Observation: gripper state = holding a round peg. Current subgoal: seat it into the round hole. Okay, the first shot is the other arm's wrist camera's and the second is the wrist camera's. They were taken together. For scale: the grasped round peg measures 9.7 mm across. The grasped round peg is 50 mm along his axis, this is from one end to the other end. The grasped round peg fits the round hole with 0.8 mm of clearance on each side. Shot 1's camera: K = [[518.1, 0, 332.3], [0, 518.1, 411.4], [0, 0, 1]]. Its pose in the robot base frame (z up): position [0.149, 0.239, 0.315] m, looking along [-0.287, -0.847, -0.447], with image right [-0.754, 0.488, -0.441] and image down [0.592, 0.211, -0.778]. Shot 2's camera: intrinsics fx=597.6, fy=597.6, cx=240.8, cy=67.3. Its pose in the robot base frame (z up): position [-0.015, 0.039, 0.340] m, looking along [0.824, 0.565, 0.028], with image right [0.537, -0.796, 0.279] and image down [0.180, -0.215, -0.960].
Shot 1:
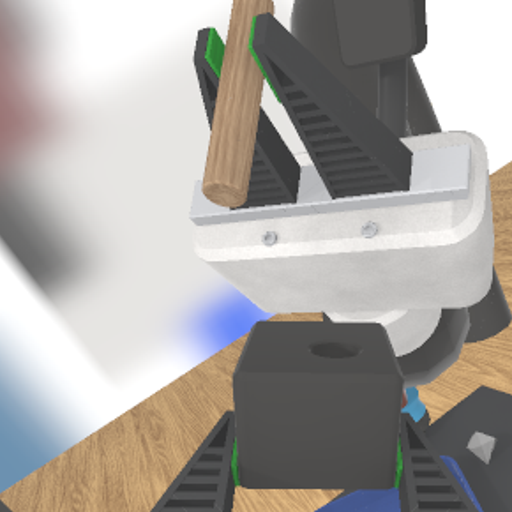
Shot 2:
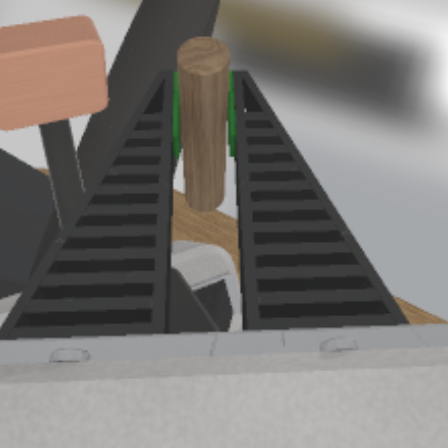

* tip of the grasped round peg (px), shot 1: x=223, y=196
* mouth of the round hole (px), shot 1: x=335, y=348
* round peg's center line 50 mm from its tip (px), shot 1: x=254, y=4
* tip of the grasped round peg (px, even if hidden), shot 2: x=204, y=195
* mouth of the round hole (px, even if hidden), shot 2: x=116, y=316
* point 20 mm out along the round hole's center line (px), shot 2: x=102, y=246
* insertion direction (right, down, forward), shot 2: [0.14, 0.97, 0.21]
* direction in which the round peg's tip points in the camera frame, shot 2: [-0.04, 0.67, 0.74]
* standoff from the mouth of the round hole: 30.4 mm
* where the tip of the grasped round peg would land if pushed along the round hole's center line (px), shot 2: x=222, y=305
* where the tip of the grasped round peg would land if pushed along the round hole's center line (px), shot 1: x=232, y=330
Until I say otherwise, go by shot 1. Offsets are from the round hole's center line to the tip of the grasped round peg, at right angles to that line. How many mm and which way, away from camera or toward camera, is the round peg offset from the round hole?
13.8 mm away from the camera.
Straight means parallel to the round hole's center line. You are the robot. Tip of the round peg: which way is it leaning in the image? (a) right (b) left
b
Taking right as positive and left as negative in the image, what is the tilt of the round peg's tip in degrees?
-8°
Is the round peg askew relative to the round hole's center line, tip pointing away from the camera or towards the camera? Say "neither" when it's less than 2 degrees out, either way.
towards
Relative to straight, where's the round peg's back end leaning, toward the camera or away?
It's leaning away from the camera.
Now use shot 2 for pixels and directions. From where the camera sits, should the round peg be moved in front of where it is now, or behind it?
behind
